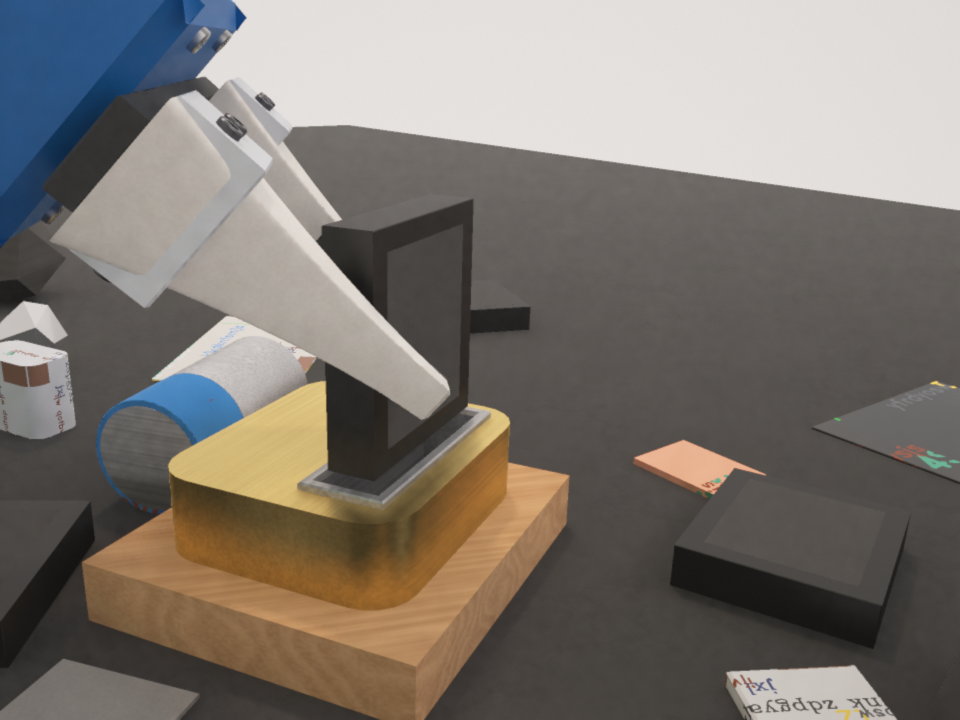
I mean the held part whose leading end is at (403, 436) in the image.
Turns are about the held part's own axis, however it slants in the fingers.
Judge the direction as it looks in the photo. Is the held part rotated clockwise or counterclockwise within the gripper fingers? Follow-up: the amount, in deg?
32° clockwise
